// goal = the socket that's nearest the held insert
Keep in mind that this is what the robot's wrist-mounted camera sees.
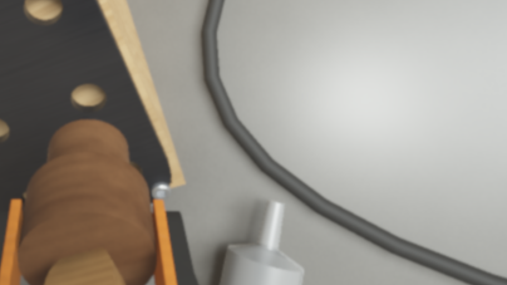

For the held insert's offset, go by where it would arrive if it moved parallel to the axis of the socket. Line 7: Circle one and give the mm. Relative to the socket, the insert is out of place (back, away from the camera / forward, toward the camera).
Forward, toward the camera, 9.0 mm
